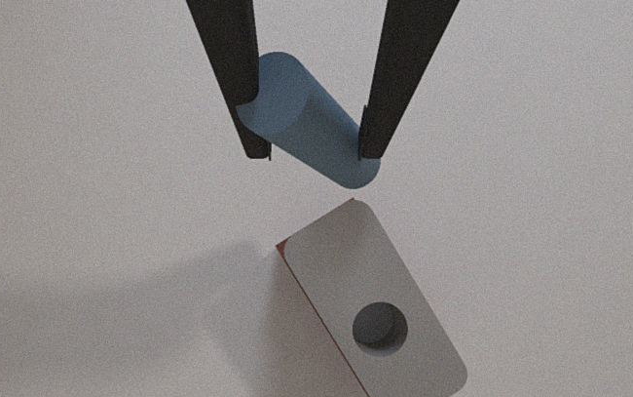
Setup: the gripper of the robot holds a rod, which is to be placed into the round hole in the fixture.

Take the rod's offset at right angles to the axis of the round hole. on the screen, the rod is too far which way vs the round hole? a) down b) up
b
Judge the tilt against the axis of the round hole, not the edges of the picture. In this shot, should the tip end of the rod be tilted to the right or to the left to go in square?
It should be tilted to the left.
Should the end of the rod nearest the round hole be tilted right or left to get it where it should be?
left
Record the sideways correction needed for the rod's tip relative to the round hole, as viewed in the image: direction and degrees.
Left, 23°
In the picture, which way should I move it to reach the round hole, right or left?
right
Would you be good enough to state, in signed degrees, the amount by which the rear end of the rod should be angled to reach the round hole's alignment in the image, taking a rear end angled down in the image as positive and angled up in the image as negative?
+4°
